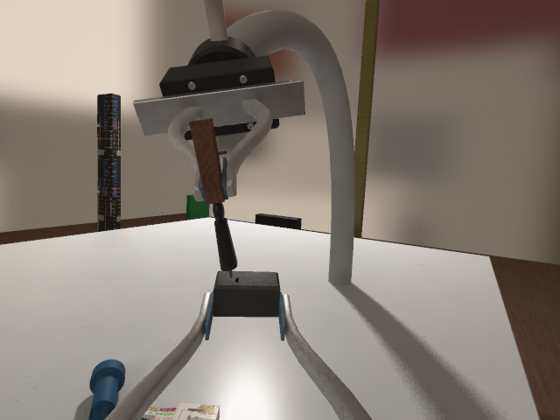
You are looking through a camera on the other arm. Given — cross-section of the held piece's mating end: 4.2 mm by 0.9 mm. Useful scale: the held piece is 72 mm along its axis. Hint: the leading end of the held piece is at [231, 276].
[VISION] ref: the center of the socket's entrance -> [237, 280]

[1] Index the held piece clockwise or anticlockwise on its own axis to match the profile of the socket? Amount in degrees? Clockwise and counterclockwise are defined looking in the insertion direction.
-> Hard to tell from this view: probably between 42° clockwise and 9° anticlockwise. A closer look or another angle would help.
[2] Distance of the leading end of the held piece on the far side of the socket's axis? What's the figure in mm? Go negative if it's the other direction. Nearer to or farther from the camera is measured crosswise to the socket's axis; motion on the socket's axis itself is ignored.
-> -0.7
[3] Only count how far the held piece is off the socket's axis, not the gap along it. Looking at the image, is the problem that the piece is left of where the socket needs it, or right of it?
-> It's left of it.
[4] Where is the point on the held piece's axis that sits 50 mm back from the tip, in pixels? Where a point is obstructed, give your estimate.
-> [211, 172]
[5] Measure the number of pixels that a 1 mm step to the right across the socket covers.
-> 2.1
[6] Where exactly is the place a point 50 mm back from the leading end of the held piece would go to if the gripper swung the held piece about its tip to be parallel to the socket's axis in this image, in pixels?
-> [234, 171]
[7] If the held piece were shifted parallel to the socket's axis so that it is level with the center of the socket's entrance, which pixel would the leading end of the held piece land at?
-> [231, 280]
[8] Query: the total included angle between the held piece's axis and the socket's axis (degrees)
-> 11°
